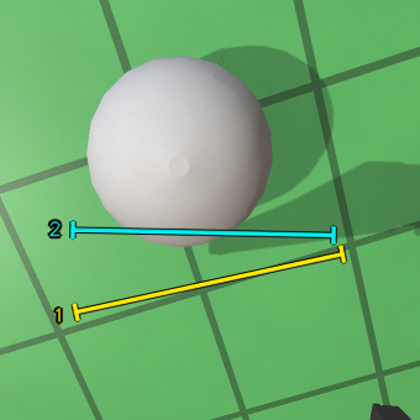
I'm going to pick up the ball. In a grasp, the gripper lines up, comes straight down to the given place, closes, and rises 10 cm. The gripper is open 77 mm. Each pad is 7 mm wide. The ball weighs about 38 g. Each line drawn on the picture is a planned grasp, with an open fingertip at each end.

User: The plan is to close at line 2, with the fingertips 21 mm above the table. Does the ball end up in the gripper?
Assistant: No
